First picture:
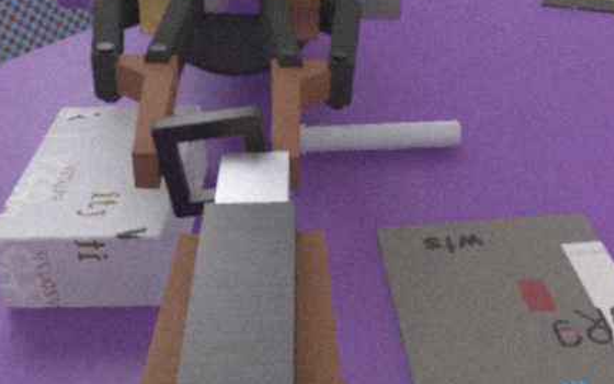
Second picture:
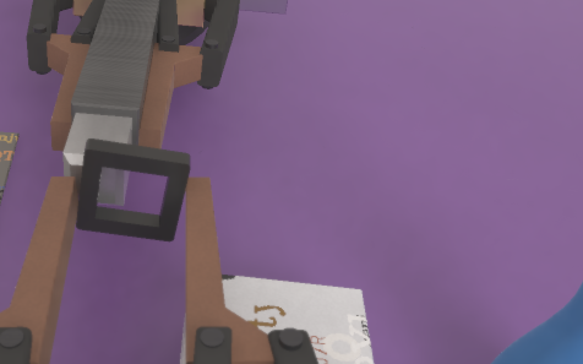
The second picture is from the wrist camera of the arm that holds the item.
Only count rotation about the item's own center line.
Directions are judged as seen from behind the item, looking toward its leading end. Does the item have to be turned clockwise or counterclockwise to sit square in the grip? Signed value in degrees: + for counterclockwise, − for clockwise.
10
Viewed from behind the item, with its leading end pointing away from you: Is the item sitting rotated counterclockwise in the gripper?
No
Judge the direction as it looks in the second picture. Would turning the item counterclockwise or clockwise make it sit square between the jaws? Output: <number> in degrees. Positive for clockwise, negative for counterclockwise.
-10
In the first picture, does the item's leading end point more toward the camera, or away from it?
Toward
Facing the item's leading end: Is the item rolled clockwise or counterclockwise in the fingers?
Counterclockwise
